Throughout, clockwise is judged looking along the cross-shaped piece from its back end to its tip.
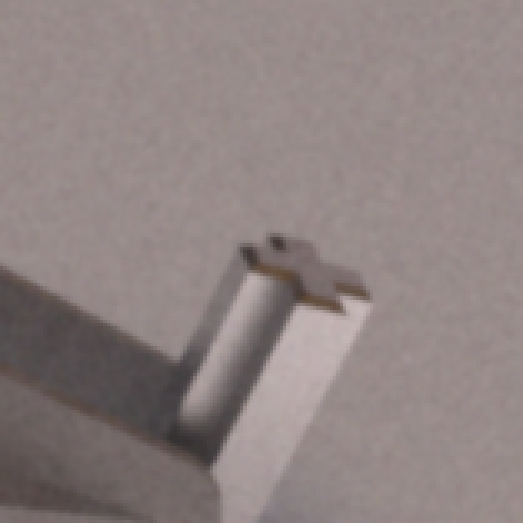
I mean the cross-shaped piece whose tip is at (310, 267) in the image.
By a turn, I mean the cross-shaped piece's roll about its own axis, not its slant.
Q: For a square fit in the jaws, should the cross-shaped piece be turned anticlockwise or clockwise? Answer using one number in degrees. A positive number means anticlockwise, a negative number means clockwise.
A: +11.0
